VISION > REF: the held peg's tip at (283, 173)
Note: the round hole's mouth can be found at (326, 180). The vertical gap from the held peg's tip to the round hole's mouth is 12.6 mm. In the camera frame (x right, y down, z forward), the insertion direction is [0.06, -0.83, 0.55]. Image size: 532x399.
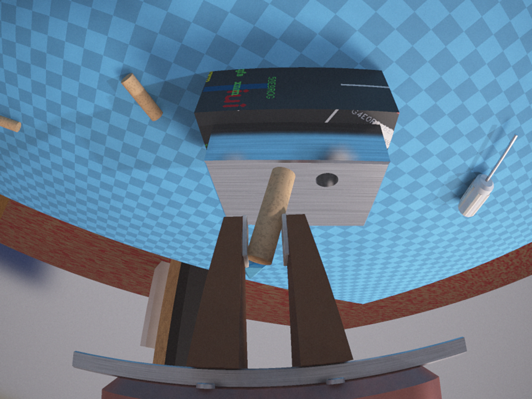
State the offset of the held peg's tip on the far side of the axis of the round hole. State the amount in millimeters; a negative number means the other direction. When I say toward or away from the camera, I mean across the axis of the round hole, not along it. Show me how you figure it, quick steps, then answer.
Tip at (283, 173), round hole at (326, 180)
Gap along the axis ≈ 12.6 mm
Pushed straight in, it lands at (284, 151)
Its miss has a component of 29.3 px closer to the camera
Scale that way ≈ 1.36 px/mm
Offset = 29.3 / 1.36 = 21.5 mm
Answer: -21.5

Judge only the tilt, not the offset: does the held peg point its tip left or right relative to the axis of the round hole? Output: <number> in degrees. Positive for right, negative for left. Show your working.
Tip at (283, 173)
30 mm back along its center line: (264, 239)
If it were straight, that would be at (281, 238)
The difference has a component of 17.5 px left
At about 2.69 px/mm, that's 17.5 / 2.69 = 6.5 mm
Its tail end leans asin(6.5 / 30) = 13° that way, so its tip points right
Answer: 13

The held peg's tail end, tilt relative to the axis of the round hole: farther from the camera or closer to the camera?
farther

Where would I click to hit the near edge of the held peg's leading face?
(282, 167)

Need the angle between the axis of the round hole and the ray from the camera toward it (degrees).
53°
